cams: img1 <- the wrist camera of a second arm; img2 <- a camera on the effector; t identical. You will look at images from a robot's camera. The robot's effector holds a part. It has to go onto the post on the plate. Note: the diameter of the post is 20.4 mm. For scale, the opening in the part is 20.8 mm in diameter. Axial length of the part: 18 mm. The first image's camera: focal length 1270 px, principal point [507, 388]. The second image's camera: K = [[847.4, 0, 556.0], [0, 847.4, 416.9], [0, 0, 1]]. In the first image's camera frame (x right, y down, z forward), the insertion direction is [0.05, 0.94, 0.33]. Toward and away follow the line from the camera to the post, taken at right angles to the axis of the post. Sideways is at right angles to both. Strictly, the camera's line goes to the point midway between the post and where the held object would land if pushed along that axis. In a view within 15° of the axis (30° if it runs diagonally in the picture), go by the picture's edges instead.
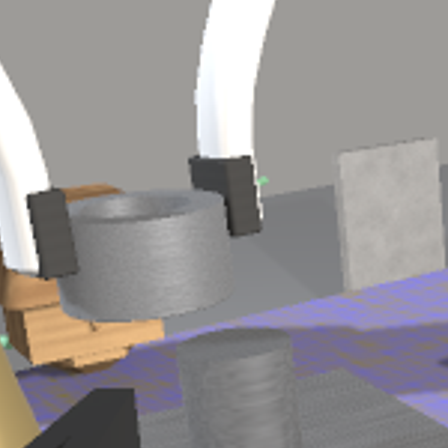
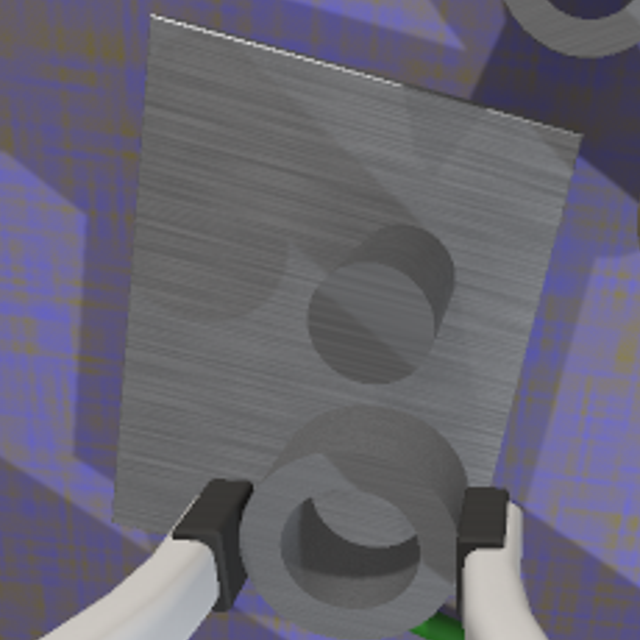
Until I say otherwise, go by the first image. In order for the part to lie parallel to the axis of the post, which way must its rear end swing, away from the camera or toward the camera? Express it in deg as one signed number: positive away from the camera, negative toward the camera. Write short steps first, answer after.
If it were straight, the part would be seen about 76° from end-on
It's seen about 76° from end-on
Its rear end leans 76 - 76 = 0°
Answer: 0

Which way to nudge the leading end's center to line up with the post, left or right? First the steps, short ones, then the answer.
Leading end at [149, 298], post at [233, 343]
Gap along the axis ≈ 3.8 mm
Pushed straight on, it lands at [152, 317]
Its miss has a component of 76.7 px left
Scale that way ≈ 5.48 px/mm
Offset = 76.7 / 5.48 = 14.0 mm
Answer: Right

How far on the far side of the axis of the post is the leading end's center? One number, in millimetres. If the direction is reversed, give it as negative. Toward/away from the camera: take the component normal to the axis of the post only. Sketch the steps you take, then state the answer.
The first image: leading end at [149, 298], post at [233, 343]
The second image: leading end at [373, 494], post at [371, 325]
Let g be the gap along the axis, d the offset away from the first image's camera, and s the offset to the right in the first image
s ≈ -14.0 mm
In the first image it looks 10.4 mm out along the axis: 0.96 g + 0.28 d + 0.01 s = 10.4
In the second image it looks 23.6 mm out along the axis: 0.34 g + 0.94 d + 0.07 s = 23.6
Solving: g = 3.7 mm, d = 24.8 mm
Answer: 24.8

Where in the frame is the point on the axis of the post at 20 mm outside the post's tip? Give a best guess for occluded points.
[219, 234]

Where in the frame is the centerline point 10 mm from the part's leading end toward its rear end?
[142, 248]

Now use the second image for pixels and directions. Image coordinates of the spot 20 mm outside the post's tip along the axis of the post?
[343, 366]

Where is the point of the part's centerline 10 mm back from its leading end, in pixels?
[361, 523]

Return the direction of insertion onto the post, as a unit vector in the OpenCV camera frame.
[-0.01, -0.38, 0.92]

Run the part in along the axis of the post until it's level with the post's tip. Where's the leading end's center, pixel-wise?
[377, 483]
